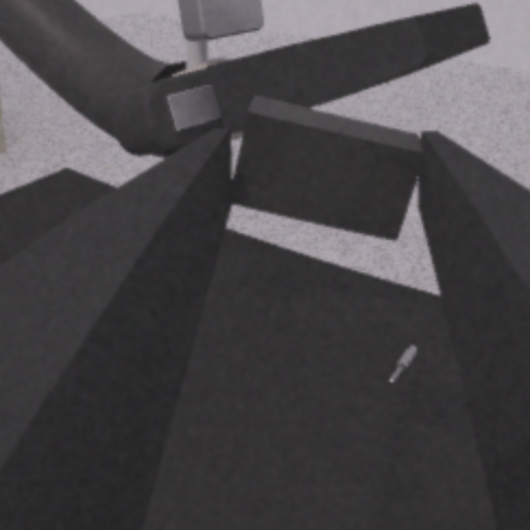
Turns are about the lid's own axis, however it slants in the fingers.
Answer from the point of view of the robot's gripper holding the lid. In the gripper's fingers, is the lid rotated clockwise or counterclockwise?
clockwise
